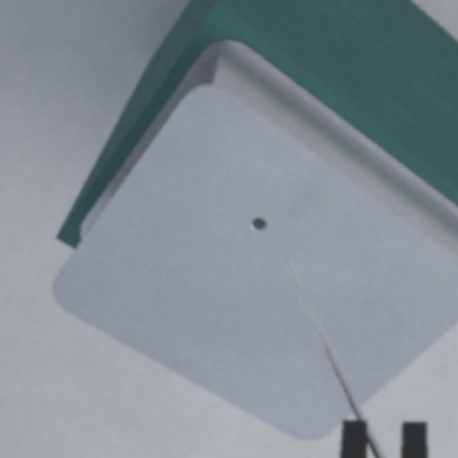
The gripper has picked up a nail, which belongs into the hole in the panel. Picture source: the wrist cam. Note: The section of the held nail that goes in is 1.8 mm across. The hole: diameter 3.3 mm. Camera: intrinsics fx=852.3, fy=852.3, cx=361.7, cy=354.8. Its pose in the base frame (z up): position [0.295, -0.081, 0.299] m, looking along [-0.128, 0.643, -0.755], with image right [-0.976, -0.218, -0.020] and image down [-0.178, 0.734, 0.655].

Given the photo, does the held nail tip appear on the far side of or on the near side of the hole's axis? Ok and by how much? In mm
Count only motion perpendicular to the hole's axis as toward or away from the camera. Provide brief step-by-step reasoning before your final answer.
Tip at (284, 256), hole at (258, 225)
Gap along the axis ≈ 8.9 mm
Pushed straight in, it lands at (287, 236)
Its miss has a component of 5.2 px to the far side
Scale that way ≈ 3.42 px/mm
Offset = 5.2 / 3.42 = 1.5 mm
=> 1.5 mm to the far side

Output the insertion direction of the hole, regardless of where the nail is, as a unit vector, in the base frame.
[0.00, 0.00, -1.00]

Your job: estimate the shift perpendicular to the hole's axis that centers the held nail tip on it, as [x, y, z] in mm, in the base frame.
[7.4, -1.5, 0.0]

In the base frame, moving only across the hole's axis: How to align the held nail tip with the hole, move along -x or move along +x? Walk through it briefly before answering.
Move right ≈ -7.4 mm, along [-1.00, 0.00, 0.00]
Move to the far side ≈ -1.5 mm, along [0.00, 1.00, 0.00]
x: -7.4 × -1.0 + -1.5 × 0.0 = 7.4 mm
=> +x

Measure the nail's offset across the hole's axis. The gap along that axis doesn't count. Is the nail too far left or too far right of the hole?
right

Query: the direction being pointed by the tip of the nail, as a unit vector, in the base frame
[0.33, 0.07, -0.94]

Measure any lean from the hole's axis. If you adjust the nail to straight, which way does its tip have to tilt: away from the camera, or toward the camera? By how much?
Toward the camera, 5 degrees

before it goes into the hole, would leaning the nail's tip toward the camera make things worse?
no

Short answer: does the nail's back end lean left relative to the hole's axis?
no

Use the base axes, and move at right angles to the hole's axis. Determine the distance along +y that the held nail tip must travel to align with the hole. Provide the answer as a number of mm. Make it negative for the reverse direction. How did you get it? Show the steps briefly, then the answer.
Move right ≈ -7.4 mm, along [-1.00, 0.00, 0.00]
Move to the far side ≈ -1.5 mm, along [0.00, 1.00, 0.00]
y: -7.4 × 0.0 + -1.5 × 1.0 = -1.5 mm
=> -1.5
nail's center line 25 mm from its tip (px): (313, 318)
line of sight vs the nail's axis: 36°
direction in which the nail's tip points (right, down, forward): [-0.32, -0.62, 0.72]
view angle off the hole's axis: 33°
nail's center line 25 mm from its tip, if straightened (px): (274, 321)
